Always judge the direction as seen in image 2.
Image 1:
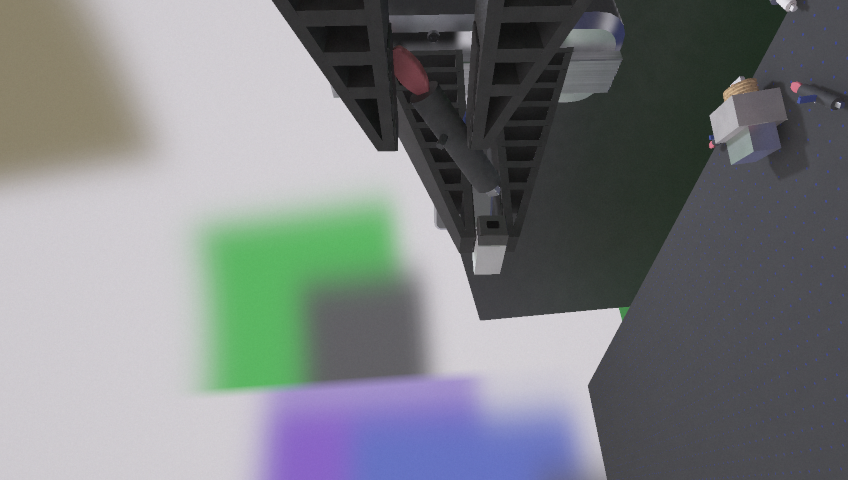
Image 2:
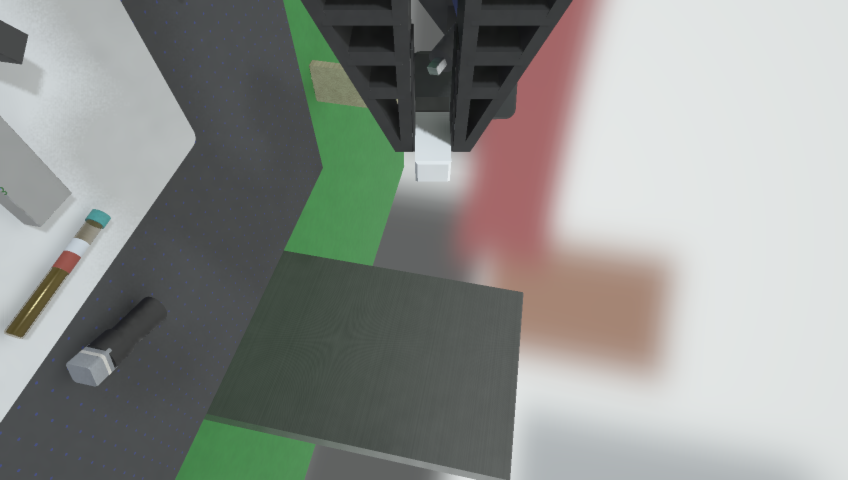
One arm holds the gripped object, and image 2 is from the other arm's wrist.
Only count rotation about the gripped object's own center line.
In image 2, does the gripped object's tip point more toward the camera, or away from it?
toward

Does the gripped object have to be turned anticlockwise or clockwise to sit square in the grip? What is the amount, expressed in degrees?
clockwise, 23 degrees
